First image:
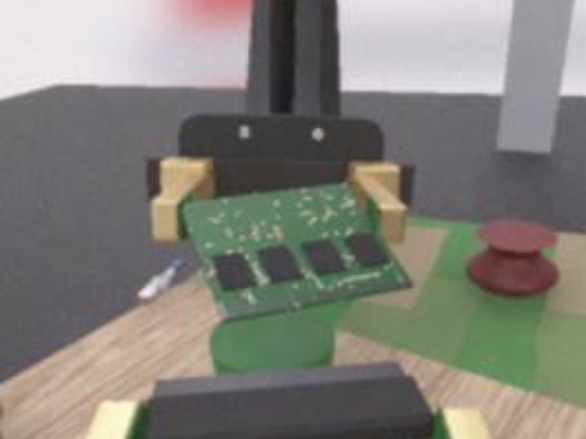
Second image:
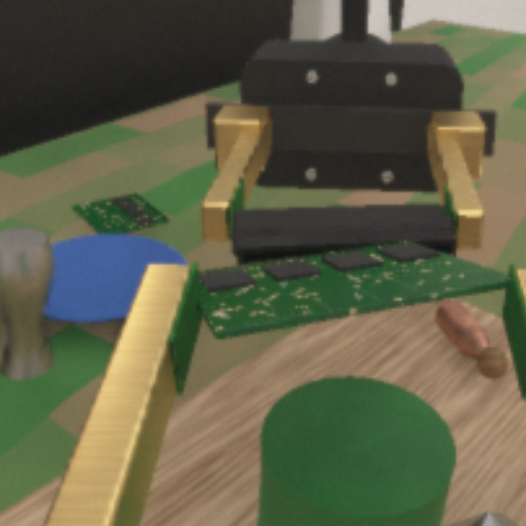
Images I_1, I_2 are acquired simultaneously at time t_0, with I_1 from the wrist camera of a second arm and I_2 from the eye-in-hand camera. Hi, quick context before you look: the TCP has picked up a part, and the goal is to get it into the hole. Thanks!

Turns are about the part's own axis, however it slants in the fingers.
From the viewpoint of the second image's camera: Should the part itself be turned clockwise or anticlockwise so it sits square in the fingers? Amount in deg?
5.3 deg clockwise
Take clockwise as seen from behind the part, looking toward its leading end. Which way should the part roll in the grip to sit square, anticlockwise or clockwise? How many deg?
5.3 deg clockwise
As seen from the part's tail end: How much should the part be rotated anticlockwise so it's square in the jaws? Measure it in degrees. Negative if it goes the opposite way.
-5.3
